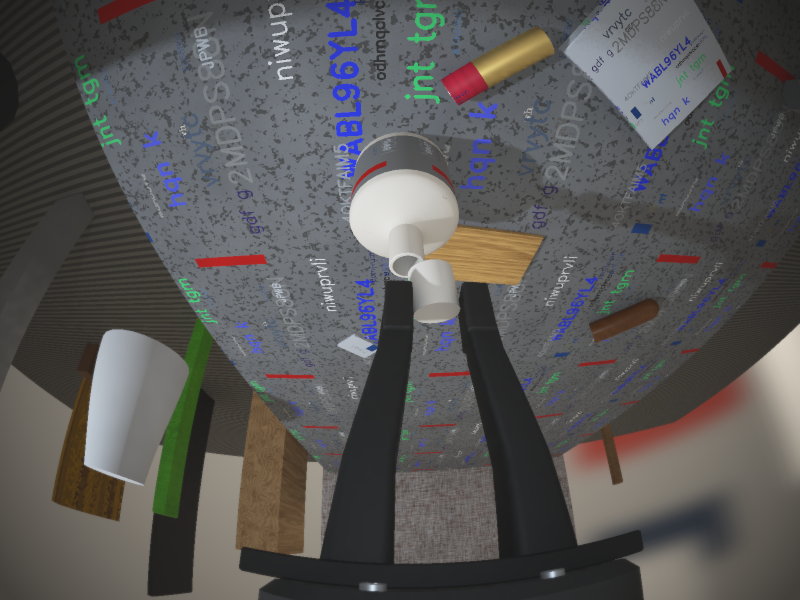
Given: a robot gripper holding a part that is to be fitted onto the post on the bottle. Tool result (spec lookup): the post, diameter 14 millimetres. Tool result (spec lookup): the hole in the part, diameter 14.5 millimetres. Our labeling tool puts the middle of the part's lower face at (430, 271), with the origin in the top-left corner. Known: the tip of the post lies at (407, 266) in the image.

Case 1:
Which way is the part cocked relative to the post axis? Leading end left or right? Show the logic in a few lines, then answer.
Leading end at (430, 271)
10 mm back along its center line: (434, 294)
If it were straight, that would be at (432, 291)
The difference has a component of 1.4 px right
At about 2.73 px/mm, that's 1.4 / 2.73 = 0.5 mm
Its rear end leans asin(0.5 / 10) = 3° that way, so its leading end points left
So: Left
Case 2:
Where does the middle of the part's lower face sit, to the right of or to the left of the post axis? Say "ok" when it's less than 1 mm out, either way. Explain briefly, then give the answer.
Leading end at (430, 271), post at (407, 266)
Gap along the axis ≈ 2.7 mm
Pushed straight on, it lands at (429, 266)
Its miss has a component of 22.1 px right
Scale that way ≈ 2.6 px/mm
Offset = 22.1 / 2.6 = 8.5 mm
So: Right
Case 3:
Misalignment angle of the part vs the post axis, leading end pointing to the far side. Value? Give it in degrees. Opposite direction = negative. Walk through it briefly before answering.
If it were straight, the part would be seen about 48° from end-on
It's seen about 59° from end-on
Its rear end leans 59 - 48 = 11° to the far side, so its leading end points to the near side
So: -11
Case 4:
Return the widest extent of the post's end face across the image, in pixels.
36
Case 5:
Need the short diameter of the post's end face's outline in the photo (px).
25
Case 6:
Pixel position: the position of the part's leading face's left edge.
(408, 274)
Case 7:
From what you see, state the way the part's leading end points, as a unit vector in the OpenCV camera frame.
[-0.10, -0.88, 0.46]
